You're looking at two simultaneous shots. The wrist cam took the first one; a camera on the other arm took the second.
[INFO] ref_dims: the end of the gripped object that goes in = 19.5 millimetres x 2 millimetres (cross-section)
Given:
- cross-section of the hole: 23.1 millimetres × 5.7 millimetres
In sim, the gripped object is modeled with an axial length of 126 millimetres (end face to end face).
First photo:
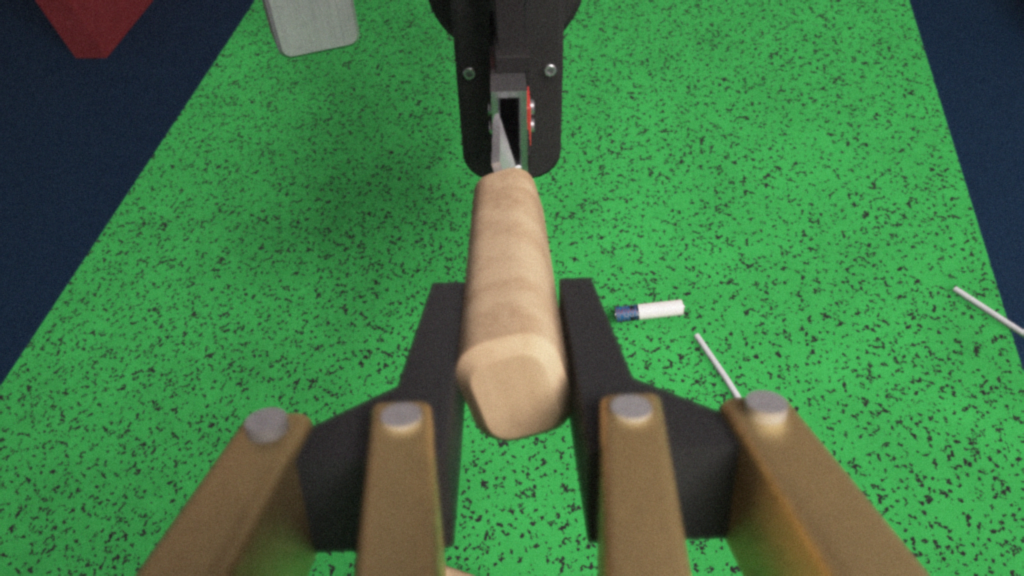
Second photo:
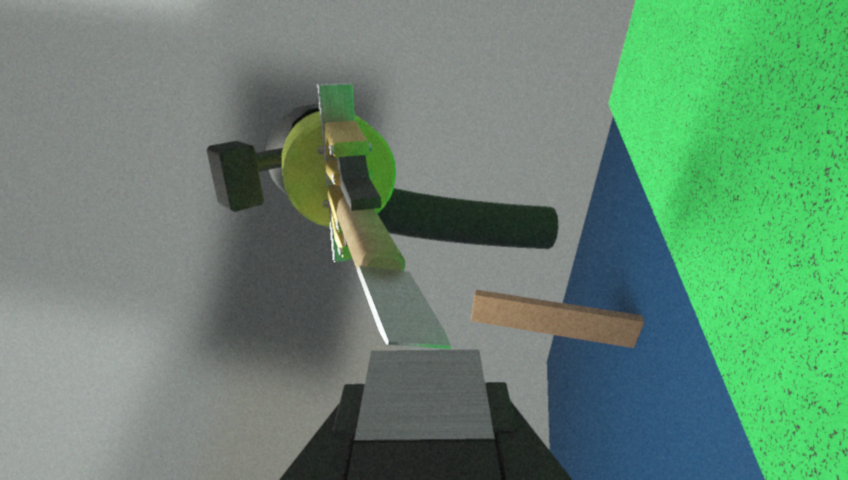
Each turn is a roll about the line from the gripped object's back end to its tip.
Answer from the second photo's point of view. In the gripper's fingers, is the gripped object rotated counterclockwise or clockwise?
clockwise
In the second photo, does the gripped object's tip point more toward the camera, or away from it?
toward
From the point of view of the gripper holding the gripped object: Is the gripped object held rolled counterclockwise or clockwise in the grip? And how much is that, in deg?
counterclockwise, 16°
